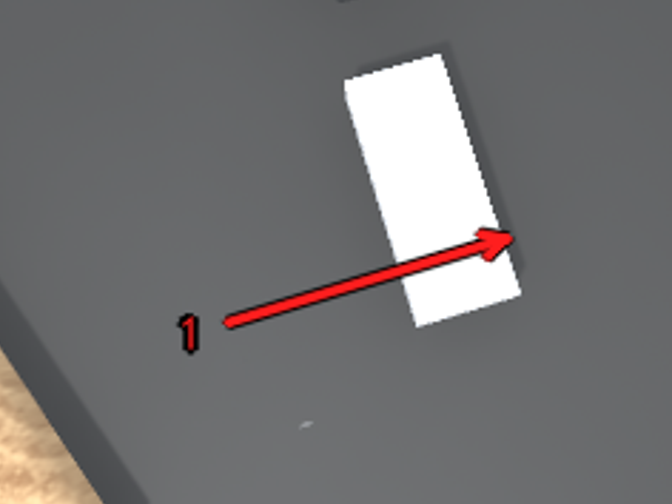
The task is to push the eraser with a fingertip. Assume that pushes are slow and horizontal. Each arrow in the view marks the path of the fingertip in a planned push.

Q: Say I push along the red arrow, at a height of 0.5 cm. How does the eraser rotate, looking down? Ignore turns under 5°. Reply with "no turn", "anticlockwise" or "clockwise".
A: anticlockwise
